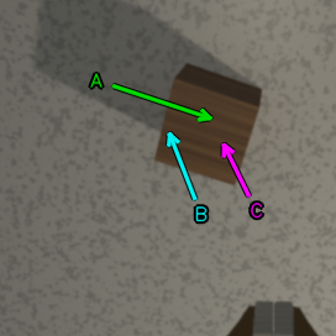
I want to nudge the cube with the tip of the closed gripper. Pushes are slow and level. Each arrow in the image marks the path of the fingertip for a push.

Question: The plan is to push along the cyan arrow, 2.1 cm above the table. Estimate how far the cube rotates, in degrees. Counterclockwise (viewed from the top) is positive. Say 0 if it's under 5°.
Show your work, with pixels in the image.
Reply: The push goes from (194, 198) to (169, 134).
In the image, it goes mostly up.
The center of mass is at (210, 123).
The push's line passes left of the center of mass.
Pushing up, left of the center of mass, turns it clockwise.
Answer: -21
